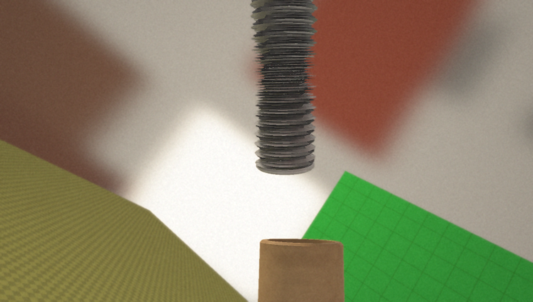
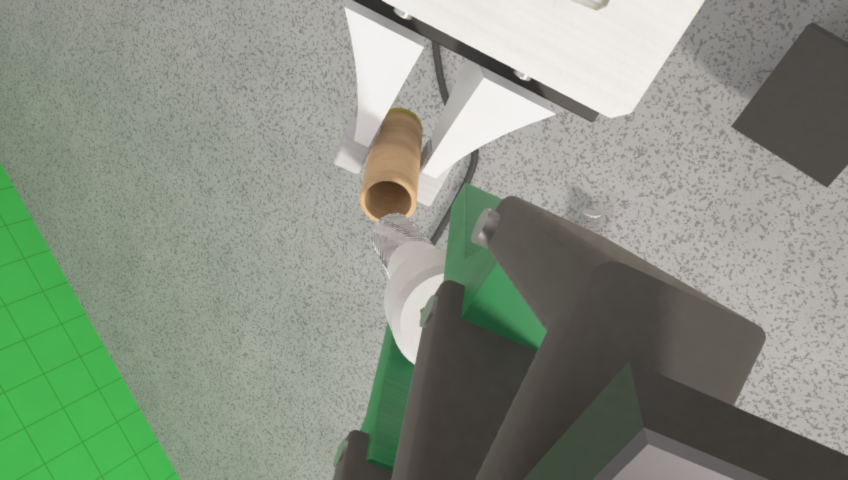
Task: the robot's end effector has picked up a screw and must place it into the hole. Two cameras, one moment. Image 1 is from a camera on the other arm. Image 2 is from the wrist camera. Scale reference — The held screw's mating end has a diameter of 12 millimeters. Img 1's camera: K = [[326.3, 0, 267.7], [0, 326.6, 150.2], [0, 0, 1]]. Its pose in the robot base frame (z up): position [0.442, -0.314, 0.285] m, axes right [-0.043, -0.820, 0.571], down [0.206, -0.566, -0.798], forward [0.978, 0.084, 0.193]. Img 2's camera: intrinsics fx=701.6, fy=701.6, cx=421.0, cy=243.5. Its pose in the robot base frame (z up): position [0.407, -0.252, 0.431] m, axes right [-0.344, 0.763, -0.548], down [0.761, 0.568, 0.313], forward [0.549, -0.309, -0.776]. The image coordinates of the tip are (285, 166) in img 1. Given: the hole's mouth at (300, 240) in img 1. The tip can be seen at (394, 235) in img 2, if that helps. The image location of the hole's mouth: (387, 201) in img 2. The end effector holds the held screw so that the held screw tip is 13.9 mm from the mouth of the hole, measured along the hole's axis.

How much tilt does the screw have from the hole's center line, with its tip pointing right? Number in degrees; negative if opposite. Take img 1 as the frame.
0.8

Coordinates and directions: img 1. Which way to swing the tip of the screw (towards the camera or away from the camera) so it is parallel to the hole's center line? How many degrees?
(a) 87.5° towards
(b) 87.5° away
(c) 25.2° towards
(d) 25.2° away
c

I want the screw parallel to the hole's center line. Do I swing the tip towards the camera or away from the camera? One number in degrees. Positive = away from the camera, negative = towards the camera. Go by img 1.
-25.2

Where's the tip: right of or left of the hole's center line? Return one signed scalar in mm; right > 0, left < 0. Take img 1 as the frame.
-3

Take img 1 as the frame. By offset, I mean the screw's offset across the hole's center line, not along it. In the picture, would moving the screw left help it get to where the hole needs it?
No
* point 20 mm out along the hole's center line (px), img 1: (301, 136)
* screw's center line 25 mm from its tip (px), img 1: (283, 32)
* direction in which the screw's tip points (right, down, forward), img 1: [0.02, 0.97, 0.23]
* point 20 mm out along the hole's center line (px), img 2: (381, 244)
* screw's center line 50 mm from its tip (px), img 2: (430, 291)
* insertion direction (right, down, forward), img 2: [0.04, -0.57, 0.82]
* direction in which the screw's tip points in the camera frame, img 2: [-0.17, -0.22, 0.96]
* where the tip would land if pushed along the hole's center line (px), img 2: (398, 206)
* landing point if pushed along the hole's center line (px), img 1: (283, 240)

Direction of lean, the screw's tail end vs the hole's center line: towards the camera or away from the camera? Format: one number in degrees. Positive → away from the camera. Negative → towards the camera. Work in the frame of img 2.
-23.8

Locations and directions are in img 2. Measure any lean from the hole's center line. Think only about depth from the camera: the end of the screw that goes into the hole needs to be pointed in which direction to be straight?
Toward the camera
